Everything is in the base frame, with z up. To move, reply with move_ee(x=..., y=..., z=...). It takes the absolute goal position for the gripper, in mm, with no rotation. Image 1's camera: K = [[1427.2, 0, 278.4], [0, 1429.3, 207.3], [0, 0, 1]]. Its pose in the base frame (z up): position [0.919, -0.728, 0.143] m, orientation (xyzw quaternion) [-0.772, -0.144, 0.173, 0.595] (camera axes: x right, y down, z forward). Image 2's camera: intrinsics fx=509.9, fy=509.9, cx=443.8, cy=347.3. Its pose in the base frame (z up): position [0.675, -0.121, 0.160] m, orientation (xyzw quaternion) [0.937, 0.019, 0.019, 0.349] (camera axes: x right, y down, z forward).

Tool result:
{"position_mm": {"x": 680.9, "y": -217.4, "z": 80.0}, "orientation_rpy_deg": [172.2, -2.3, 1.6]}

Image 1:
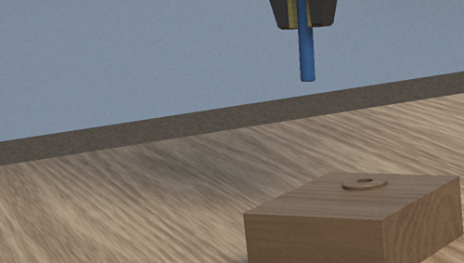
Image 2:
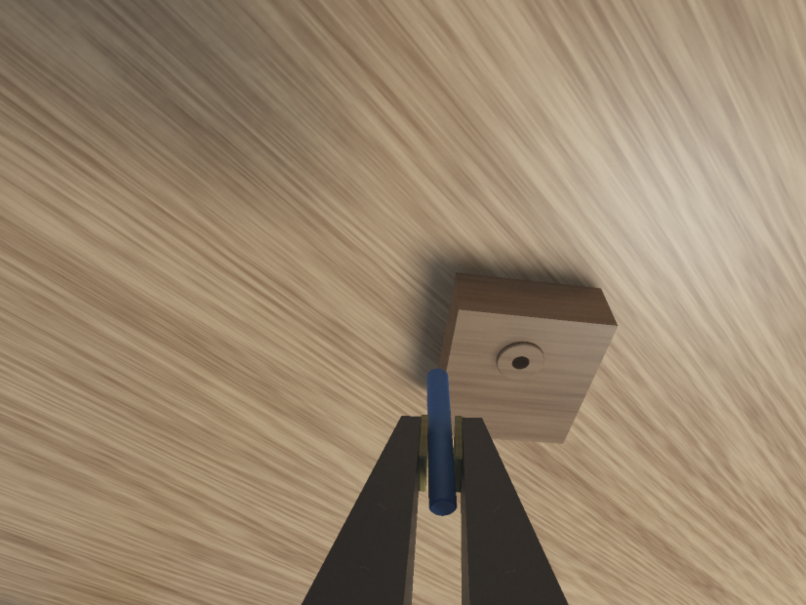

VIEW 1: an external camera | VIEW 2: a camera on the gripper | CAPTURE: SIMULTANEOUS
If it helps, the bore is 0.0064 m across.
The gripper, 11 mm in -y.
move_ee(x=680.9, y=-228.4, z=80.0)

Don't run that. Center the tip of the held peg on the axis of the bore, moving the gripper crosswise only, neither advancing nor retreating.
move_ee(x=712.5, y=-243.1, z=80.0)
